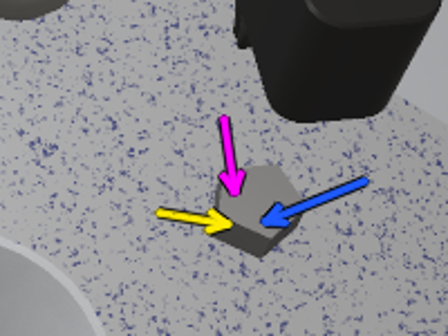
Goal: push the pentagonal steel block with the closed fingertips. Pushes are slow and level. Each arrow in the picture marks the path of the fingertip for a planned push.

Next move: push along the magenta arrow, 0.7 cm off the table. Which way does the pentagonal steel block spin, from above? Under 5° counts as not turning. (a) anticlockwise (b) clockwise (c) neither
a
